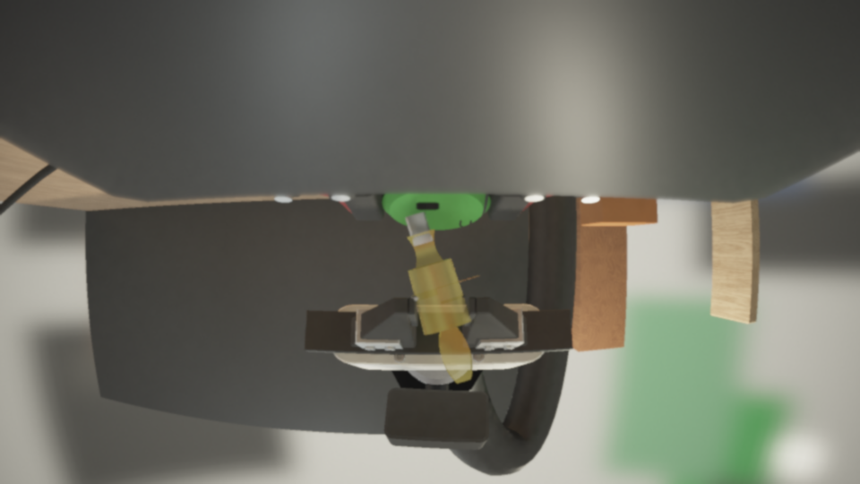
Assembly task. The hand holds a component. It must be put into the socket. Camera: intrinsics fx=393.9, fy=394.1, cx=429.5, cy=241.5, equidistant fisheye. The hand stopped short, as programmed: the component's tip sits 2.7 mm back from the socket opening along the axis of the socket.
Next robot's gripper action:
Tilt the component's tail end 17° left and 23° toward the camera, pivoting on its leading end. Shift the component 3.6 mm right. Then push it straight in.

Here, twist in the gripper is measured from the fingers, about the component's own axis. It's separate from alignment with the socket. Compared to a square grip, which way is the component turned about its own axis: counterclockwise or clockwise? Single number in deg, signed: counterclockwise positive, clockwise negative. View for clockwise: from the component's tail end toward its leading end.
-3
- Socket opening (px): (427, 206)
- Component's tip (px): (415, 214)
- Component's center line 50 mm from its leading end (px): (462, 375)
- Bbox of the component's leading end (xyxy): [405, 211, 425, 217]
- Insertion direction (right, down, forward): [0.00, -0.93, 0.36]
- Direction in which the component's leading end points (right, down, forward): [-0.28, -0.96, -0.03]
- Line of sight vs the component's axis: 87°
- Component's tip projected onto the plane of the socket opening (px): (415, 206)
